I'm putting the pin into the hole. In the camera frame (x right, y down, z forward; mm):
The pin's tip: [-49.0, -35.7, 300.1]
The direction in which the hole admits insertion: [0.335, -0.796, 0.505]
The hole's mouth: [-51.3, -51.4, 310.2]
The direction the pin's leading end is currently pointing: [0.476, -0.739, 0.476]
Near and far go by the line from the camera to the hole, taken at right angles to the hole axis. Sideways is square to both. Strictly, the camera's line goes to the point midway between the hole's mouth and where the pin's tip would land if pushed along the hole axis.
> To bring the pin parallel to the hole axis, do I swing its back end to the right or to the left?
Right
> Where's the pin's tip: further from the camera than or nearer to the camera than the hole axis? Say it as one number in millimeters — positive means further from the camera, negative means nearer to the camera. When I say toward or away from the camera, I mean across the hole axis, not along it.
-3.8
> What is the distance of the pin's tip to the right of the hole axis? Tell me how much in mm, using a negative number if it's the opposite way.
7.5
